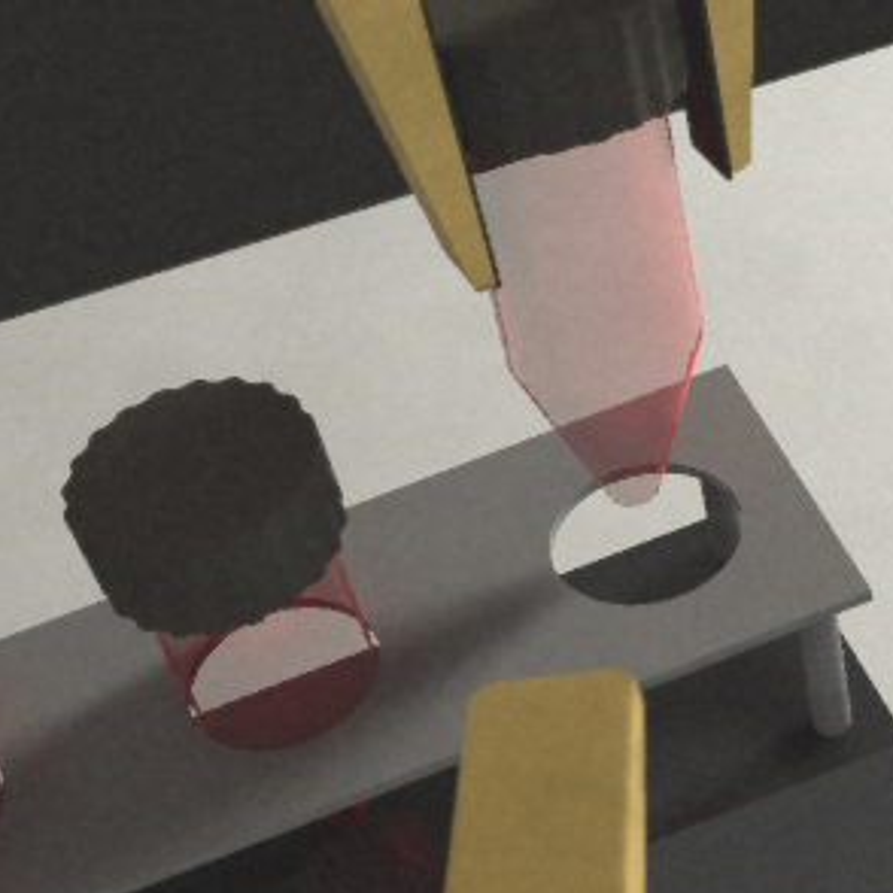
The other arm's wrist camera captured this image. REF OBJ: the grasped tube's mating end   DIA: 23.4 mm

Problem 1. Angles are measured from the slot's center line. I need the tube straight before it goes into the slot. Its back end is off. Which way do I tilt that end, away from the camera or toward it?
Toward the camera.
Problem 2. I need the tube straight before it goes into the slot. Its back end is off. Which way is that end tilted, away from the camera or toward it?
Away from the camera.
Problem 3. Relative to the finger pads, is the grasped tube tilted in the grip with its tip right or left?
left
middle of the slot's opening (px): (645, 532)
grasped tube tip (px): (634, 493)
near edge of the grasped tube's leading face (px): (637, 505)
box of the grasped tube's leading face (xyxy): [611, 480, 658, 506]
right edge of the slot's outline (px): (741, 510)
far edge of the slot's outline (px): (630, 466)
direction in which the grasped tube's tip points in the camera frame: [0.17, 0.77, 0.62]
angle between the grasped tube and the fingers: 11 degrees
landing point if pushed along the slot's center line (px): (643, 531)
